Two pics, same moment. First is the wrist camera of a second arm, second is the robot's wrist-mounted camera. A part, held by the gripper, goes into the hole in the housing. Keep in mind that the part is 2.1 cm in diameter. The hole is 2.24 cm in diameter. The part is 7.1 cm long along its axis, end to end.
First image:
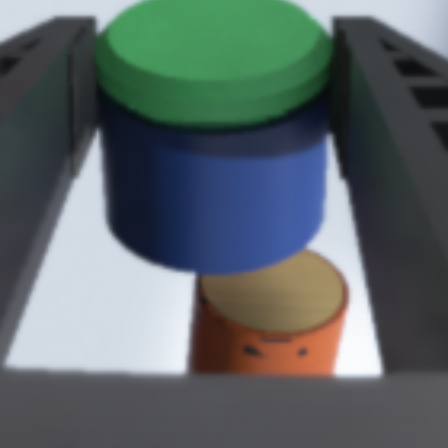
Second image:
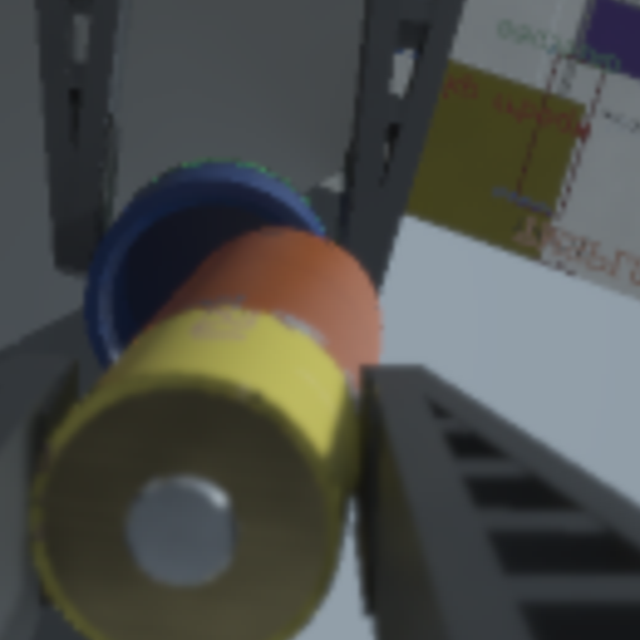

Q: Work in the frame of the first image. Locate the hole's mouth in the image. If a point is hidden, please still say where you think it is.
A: (214, 207)

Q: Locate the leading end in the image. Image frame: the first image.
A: (272, 284)

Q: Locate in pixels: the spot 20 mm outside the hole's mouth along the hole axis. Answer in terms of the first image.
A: (215, 325)

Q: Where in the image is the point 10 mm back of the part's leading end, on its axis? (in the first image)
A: (264, 340)

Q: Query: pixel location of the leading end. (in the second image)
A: (281, 328)

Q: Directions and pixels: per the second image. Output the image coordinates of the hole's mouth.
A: (211, 306)

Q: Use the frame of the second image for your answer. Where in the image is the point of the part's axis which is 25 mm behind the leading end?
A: (255, 380)

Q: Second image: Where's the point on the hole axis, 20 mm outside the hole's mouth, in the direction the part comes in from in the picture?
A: (203, 342)

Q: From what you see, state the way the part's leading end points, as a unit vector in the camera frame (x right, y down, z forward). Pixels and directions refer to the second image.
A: [0.14, -0.18, 0.97]

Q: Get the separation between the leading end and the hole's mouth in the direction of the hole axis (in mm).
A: 12

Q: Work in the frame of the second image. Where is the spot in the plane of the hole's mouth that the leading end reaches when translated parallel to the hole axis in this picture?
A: (281, 308)

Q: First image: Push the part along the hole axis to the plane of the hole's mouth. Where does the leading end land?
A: (274, 210)

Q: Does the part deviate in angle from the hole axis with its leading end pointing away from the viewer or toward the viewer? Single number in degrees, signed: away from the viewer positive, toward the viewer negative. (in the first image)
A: 0

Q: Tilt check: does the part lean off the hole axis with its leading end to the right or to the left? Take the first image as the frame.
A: right

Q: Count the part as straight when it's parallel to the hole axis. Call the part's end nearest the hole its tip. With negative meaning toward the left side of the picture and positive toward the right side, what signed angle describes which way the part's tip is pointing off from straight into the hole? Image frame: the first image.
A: +5°

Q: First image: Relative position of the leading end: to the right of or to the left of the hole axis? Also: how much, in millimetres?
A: 8 mm right

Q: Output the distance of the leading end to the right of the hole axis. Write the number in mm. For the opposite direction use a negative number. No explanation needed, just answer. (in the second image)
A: +8

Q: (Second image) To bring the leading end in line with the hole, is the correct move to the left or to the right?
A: left
